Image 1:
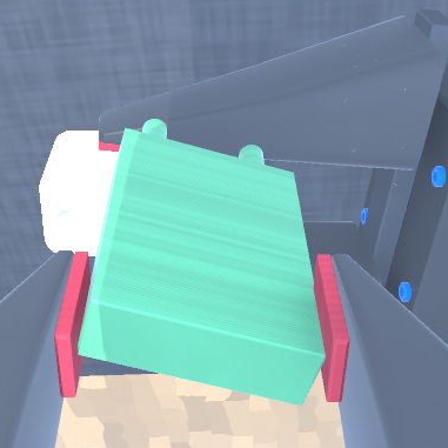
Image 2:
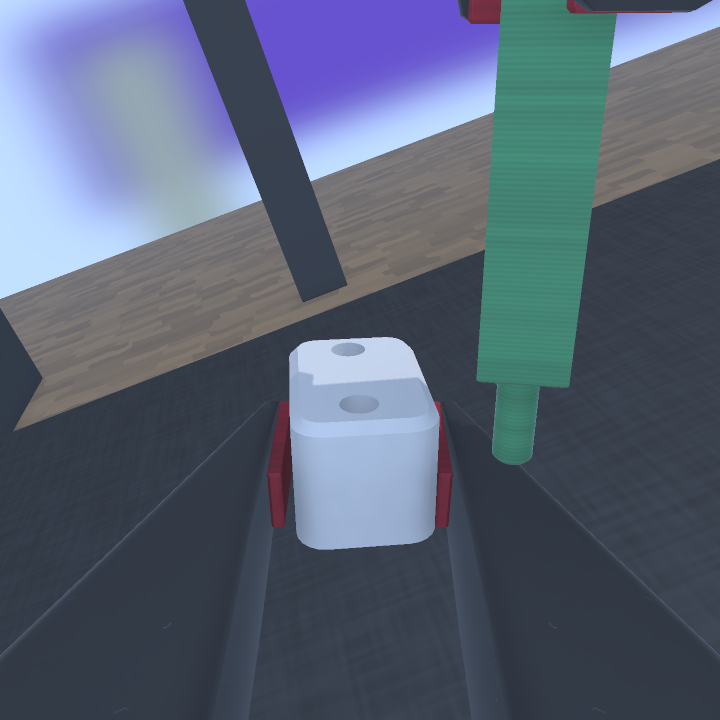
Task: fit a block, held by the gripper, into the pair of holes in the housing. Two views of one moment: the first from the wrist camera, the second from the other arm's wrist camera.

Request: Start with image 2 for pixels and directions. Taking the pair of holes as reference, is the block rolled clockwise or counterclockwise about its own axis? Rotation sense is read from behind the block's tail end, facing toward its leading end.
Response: Clockwise
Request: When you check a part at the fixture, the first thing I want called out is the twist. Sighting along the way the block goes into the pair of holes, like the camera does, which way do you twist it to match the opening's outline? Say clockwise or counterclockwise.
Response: counterclockwise
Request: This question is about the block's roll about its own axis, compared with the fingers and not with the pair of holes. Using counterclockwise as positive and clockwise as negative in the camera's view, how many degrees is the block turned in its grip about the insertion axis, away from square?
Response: -16°
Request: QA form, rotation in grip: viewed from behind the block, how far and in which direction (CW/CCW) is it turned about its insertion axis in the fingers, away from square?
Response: 16° CW
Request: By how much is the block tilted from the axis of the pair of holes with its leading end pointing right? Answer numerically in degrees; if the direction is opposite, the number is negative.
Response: 0
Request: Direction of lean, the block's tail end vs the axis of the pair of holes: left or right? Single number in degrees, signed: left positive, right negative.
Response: 0
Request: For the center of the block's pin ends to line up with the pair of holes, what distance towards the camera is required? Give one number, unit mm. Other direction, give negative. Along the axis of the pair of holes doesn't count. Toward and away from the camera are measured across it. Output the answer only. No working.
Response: -16.1
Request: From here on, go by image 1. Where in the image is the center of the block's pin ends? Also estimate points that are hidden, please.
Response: [203, 141]
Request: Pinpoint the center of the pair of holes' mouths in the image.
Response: [115, 221]
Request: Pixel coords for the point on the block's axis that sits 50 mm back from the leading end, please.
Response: [201, 270]
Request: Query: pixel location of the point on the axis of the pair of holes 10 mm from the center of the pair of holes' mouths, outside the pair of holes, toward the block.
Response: [111, 244]
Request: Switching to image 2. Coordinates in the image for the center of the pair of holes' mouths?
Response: [353, 374]
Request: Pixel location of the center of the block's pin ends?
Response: [510, 417]
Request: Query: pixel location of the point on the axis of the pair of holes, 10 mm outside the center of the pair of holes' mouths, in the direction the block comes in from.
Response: [352, 322]
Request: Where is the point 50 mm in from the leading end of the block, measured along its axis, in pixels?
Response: [542, 63]
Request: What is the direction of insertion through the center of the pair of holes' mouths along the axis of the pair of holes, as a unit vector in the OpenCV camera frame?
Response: [0.01, 0.91, 0.42]
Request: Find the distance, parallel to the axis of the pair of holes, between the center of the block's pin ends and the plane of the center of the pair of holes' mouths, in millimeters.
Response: 1.4 mm
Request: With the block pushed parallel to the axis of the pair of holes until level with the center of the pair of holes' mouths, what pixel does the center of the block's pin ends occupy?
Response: [509, 425]
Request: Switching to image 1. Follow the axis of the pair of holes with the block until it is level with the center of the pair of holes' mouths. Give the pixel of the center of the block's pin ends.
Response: [203, 138]
